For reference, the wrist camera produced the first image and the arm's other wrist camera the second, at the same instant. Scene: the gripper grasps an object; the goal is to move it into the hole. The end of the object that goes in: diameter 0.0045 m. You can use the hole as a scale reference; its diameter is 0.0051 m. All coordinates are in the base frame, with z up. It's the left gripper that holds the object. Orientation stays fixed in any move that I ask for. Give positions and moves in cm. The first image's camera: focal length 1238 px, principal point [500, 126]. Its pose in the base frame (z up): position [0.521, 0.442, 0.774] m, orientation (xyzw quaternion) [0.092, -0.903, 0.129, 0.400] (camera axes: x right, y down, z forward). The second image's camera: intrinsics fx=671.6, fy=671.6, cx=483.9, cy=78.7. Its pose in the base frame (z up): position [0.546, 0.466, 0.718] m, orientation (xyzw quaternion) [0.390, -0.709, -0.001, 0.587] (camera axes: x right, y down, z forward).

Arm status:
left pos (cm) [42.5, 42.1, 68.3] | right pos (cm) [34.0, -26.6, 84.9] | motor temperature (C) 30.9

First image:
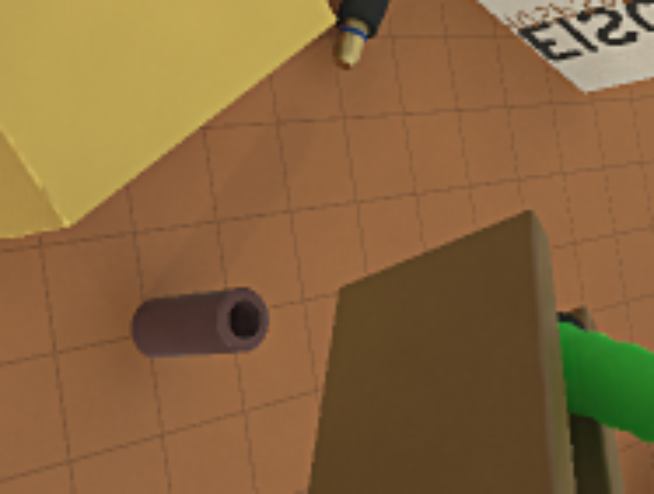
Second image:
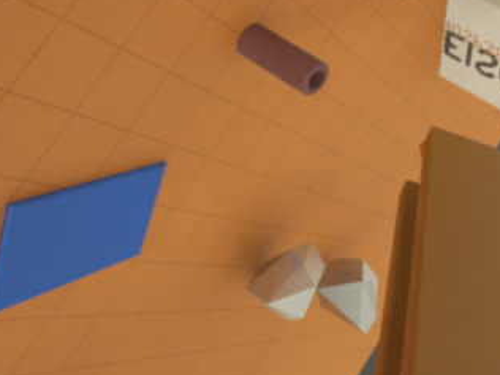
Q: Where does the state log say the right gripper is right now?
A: [34.0, -26.6, 84.9]
